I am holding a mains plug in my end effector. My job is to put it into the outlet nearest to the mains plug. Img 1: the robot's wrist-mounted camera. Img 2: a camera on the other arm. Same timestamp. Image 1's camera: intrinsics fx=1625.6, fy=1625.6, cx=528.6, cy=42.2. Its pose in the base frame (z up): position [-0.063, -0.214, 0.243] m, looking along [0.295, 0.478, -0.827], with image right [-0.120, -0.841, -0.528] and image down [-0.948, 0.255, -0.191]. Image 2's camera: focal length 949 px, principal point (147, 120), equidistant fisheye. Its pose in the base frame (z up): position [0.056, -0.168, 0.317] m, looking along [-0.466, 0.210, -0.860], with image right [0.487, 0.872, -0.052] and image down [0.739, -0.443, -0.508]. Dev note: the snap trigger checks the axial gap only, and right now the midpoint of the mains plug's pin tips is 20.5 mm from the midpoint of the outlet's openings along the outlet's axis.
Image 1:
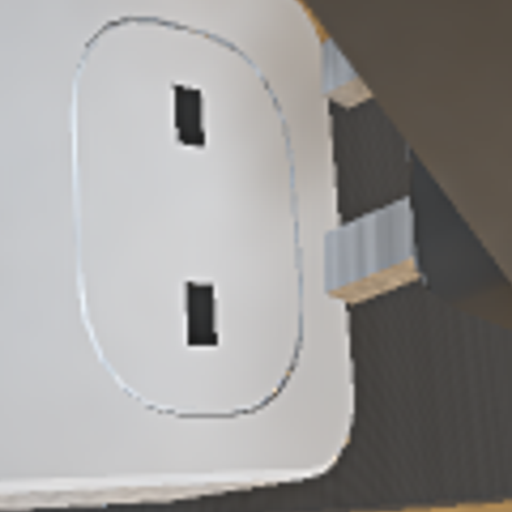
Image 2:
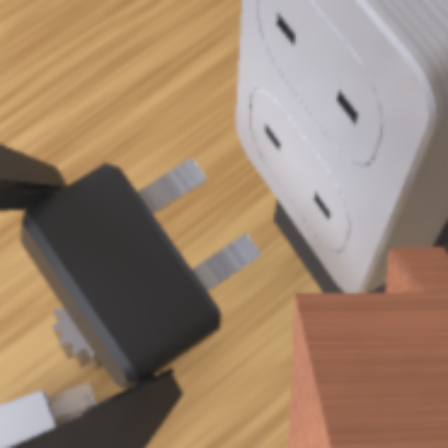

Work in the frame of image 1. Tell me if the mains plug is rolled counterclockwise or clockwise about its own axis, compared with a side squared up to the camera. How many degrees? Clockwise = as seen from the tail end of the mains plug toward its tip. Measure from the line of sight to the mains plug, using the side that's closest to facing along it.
Clockwise, 35 degrees
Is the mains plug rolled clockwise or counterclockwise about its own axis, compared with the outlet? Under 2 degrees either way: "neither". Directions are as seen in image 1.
Clockwise
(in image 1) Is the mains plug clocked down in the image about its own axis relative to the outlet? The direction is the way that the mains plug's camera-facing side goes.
No
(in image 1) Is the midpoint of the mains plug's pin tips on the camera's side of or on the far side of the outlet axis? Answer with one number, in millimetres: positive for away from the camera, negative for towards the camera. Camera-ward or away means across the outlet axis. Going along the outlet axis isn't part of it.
-2
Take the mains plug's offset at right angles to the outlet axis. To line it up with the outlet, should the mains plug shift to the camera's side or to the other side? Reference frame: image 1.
the other side
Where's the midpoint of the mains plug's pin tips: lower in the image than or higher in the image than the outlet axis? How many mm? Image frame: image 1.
0 mm
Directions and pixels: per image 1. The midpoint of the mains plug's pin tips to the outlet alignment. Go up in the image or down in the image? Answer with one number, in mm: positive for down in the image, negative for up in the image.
0
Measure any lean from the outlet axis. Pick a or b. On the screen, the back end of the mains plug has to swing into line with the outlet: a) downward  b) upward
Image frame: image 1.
a
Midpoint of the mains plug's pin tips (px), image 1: (333, 170)
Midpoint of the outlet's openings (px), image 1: (195, 213)
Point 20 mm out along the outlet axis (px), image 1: (339, 173)
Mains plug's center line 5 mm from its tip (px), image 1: (369, 153)
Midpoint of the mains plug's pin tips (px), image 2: (225, 207)
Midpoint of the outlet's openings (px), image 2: (297, 171)
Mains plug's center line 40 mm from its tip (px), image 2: (84, 298)
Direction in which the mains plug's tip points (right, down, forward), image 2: [0.81, -0.49, 0.32]
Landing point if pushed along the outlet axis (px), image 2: (297, 168)
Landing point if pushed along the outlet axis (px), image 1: (184, 211)
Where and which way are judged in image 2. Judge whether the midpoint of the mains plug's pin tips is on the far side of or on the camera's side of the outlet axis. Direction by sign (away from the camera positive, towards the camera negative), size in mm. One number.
-2
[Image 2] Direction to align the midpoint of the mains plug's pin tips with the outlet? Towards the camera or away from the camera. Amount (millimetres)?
Away, 2 mm
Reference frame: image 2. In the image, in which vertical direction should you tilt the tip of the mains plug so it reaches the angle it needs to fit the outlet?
Down
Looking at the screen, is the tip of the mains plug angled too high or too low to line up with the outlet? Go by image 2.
Too high
